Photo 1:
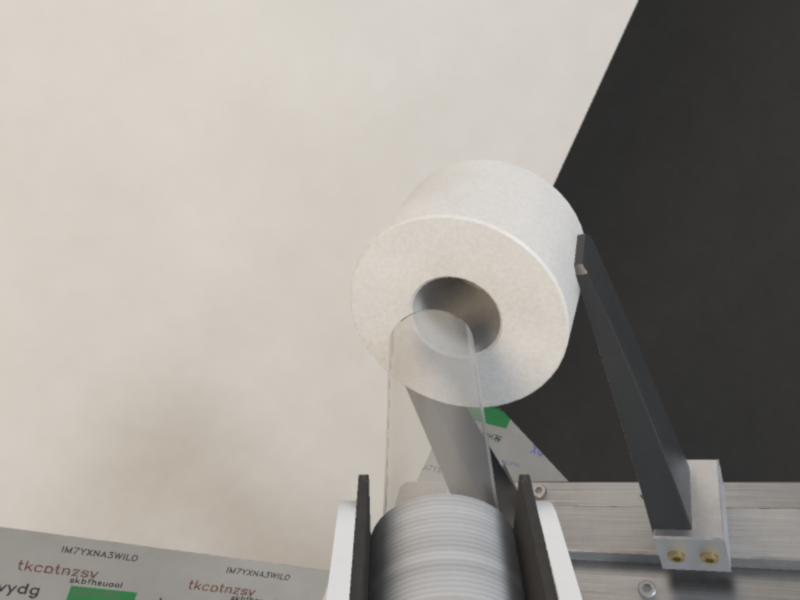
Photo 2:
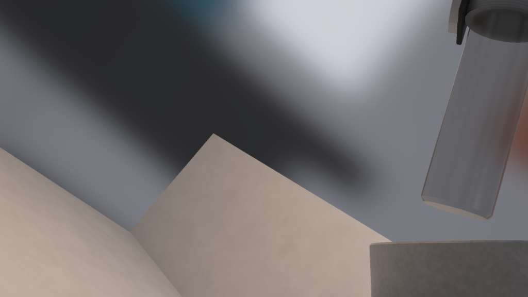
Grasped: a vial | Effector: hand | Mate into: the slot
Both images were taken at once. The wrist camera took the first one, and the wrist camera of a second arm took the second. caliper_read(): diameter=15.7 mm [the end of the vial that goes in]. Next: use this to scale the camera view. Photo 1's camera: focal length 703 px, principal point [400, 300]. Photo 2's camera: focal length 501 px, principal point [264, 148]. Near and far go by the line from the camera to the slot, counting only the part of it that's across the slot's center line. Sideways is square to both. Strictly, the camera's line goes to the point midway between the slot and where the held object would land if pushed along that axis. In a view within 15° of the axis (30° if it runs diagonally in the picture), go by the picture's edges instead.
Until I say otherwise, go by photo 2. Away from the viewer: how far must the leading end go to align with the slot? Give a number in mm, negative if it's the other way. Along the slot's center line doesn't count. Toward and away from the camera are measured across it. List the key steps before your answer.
Photo 2: leading end at [454, 210], slot at [469, 243]
Photo 1: leading end at [430, 342], slot at [454, 318]
Let g be the gap along the axis, d the offset away from photo 2's camera, and s the offset to the right in photo 2
s ≈ -2.5 mm
In photo 2 it looks 7.3 mm out along the axis: 1.0 g - 0.03 d = 7.3
In photo 1 it looks 5.9 mm out along the axis: 0.59 g - 0.77 d - 0.25 s = 5.9
Solving: g = 7.3 mm, d = -1.3 mm
Answer: +1.3

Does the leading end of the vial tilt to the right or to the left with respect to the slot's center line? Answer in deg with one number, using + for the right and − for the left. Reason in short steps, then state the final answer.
Leading end at [454, 210]
30 mm back along its center line: [489, 86]
If it were straight, that would be at [444, 84]
The difference has a component of 44.3 px to the right
At about 4.61 px/mm, that's 44.3 / 4.61 = 9.6 mm
Its tail end leans asin(9.6 / 30) = 19° that way, so its leading end points to the left
Answer: -19

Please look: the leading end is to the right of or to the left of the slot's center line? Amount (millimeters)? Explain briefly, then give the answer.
Leading end at [454, 210], slot at [469, 243]
Gap along the axis ≈ 7.3 mm
Pushed straight in, it lands at [456, 243]
Its miss has a component of 12.2 px to the left
Scale that way ≈ 4.82 px/mm
Offset = 12.2 / 4.82 = 2.5 mm
Answer: 2.5 mm left
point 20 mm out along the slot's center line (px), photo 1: [423, 381]
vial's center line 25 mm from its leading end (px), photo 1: [436, 435]
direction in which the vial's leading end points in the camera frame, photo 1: [0.00, -0.53, 0.85]
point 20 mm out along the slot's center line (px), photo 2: [461, 155]
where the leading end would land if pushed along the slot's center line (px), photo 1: [441, 321]

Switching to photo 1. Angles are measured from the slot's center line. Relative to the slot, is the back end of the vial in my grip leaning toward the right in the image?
Yes
